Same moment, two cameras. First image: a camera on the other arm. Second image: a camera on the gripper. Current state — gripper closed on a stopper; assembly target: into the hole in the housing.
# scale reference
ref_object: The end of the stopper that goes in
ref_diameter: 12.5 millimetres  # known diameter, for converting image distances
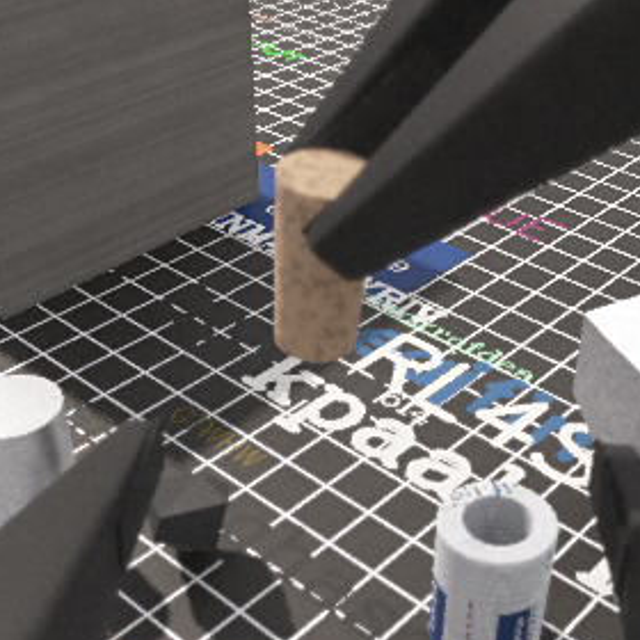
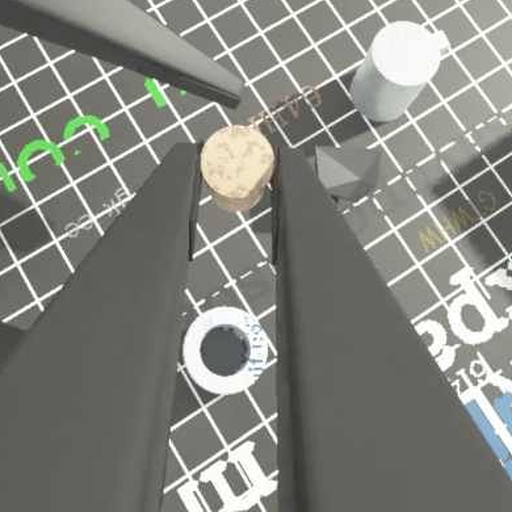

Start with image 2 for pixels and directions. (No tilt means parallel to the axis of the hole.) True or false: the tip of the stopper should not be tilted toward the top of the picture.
True

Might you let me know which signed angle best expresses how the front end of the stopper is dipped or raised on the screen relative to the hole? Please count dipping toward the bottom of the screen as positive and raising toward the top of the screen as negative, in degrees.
-4°

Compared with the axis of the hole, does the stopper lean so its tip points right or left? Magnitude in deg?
3 degrees right

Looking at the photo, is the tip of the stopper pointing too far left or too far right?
It's pointing too far right.

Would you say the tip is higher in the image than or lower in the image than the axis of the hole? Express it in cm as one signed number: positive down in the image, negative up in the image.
-3.19

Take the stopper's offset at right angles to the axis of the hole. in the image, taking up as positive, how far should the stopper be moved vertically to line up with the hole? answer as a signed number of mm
-31.9 mm
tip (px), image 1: (315, 337)
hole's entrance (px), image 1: (498, 520)
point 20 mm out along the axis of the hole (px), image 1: (509, 430)
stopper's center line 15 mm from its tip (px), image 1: (322, 245)
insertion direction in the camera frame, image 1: [-0.03, 0.79, 0.61]
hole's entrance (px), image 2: (225, 349)
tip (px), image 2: (236, 184)
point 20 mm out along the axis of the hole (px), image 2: (228, 346)
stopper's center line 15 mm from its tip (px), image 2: (236, 171)
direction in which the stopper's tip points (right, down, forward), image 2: [-0.02, 0.24, 0.97]
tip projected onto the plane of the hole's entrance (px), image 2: (227, 222)
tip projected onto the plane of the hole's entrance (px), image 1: (318, 554)
